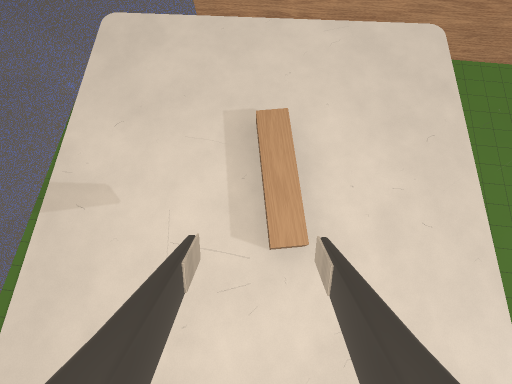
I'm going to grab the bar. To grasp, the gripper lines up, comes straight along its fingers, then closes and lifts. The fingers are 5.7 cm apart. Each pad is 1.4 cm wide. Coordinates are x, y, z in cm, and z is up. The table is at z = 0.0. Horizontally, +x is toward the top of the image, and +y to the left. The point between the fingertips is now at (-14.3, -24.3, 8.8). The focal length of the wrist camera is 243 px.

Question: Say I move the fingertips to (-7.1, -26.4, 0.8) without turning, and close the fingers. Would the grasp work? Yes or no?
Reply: Yes
